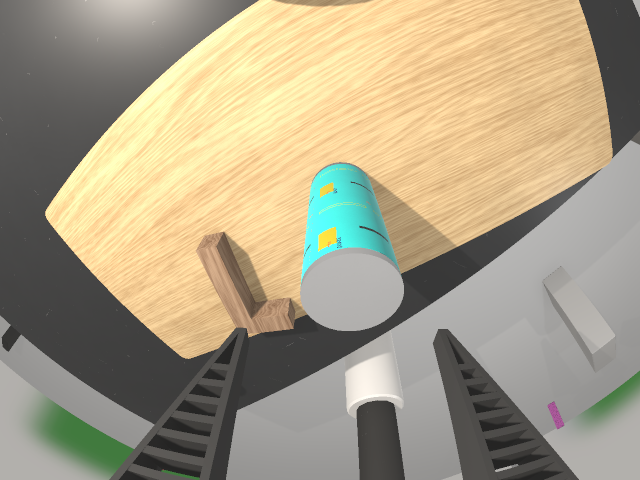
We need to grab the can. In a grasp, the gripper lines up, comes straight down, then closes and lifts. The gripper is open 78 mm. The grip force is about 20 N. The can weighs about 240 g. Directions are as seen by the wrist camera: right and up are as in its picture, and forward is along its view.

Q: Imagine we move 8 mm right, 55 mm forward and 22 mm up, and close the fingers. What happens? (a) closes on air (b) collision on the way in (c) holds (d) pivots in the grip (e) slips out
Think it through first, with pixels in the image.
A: Open fingertips: [282, 269] and [417, 271]
Their height above the table: 111 mm
Way in: clear.
The fingers overlap it by 23 mm from their tips.
Width at the pads: 52 mm
Once gripped, the pads press on it head-on.
Weight: about 240 g
Center of mass: [345, 229], 2 mm horizontally from the middle of where it's gripped
The pads can hold that.
Answer: c

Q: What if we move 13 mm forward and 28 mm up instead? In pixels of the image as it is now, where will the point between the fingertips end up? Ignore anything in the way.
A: [342, 266]

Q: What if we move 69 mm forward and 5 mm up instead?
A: [335, 296]
